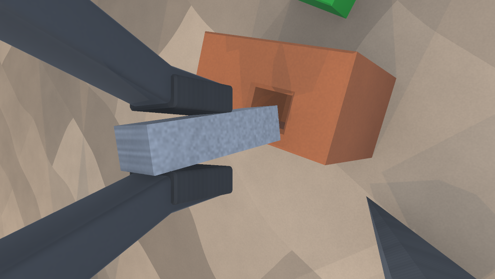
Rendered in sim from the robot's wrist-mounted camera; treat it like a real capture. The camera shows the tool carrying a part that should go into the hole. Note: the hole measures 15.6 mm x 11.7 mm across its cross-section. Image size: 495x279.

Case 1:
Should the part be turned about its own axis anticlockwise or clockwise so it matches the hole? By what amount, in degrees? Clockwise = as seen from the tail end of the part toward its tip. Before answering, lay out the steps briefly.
Across its tip, its midline runs from [259, 106] to [262, 139]
Matched to the hole, that would run from [263, 107] to [258, 139]
So it's rolled about 17° anticlockwise
Answer: 17° clockwise
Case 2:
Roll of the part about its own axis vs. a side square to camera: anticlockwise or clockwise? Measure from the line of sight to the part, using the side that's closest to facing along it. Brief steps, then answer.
Across its tip, its midline runs from [259, 106] to [262, 139]
Square to the camera, that would run from [257, 106] to [264, 139]
So it's rolled about 7° clockwise
Answer: clockwise
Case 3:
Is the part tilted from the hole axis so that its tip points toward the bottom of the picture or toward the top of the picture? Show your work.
Tip at [260, 123]
30 mm back along its center line: [186, 138]
If it were straight, that would be at [193, 118]
The difference has a component of 21.0 px toward the bottom of the picture
At about 3.97 px/mm, that's 21.0 / 3.97 = 5.3 mm
Its tail end leans asin(5.3 / 30) = 10° that way, so its tip points toward the top of the picture
Answer: up
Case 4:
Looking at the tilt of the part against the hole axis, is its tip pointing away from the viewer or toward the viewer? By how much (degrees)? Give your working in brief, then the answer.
Tip at [260, 123]
30 mm back along its center line: [186, 138]
If it were straight, that would be at [193, 118]
The difference has a component of 6.2 px away from the viewer
At about 2.79 px/mm, that's 6.2 / 2.79 = 2.2 mm
Its tail end leans asin(2.2 / 30) = 4° that way, so its tip points toward the viewer
Answer: 4° toward
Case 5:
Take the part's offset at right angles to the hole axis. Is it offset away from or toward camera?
Toward
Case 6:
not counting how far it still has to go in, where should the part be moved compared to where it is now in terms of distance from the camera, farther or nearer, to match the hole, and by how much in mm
farther, 3.6 mm
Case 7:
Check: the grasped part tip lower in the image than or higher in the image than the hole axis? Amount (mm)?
5.6 mm lower
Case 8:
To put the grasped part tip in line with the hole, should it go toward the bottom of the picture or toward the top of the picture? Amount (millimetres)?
5.6 mm up
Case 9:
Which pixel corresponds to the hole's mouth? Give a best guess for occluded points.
[266, 107]
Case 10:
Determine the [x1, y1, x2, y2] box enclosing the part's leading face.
[242, 105, 280, 140]
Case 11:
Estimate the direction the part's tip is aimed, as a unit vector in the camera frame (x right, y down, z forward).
[0.66, -0.16, 0.73]
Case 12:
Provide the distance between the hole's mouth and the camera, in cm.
11.3 cm
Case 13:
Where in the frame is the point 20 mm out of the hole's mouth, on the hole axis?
[230, 101]
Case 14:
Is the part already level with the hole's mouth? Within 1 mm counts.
no
